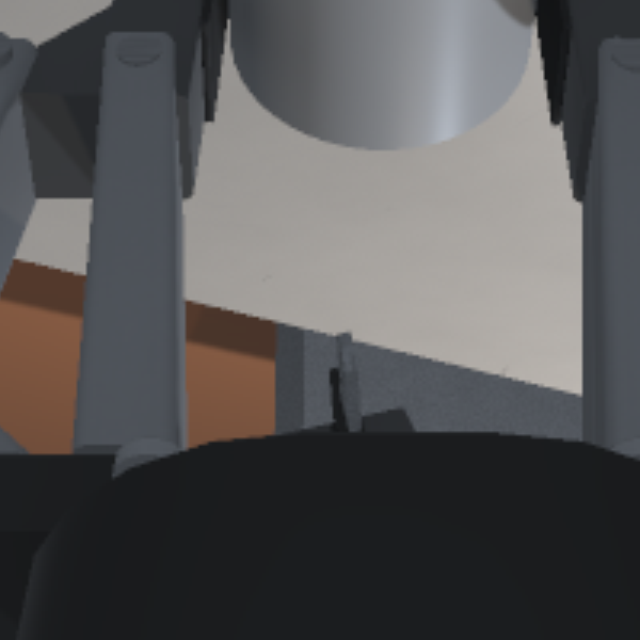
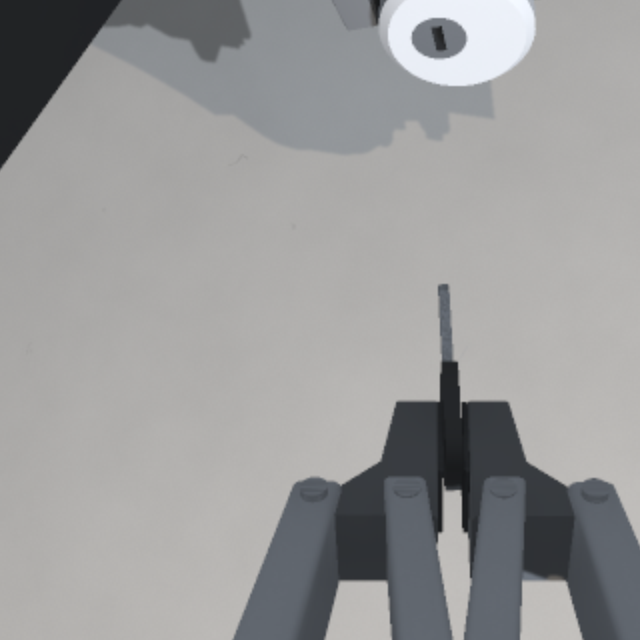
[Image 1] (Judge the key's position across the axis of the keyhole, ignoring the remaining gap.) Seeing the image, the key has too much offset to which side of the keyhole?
The right

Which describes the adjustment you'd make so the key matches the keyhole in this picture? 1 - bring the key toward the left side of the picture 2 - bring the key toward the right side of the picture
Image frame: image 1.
1

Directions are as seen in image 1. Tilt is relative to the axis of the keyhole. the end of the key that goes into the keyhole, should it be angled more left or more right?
right

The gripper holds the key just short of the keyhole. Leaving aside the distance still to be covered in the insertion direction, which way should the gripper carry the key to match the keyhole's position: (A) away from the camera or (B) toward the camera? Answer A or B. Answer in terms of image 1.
B

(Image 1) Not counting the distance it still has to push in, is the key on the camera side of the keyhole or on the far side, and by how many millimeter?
On the far side, 1.7 mm.
